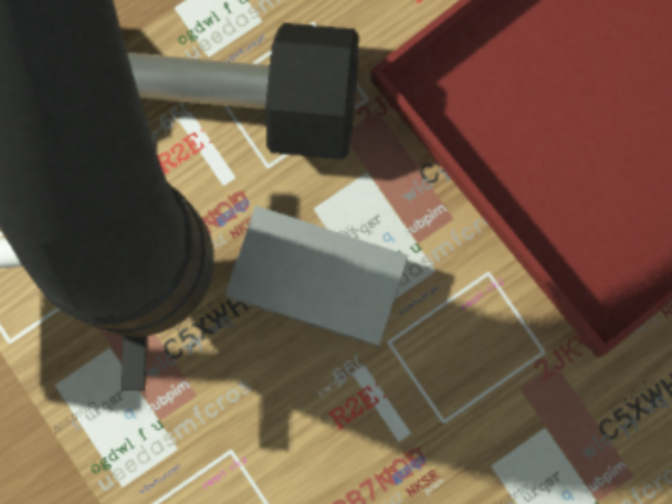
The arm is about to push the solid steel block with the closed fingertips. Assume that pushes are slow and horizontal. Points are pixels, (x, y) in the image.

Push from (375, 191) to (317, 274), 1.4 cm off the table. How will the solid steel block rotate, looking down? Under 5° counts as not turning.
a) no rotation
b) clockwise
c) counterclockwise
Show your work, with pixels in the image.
In the image, it goes mostly down.
The center of mass is at (317, 277).
The push's line passes through the center of mass.
Pushing down, through the center of mass, slides it with almost no turn.
Answer: a
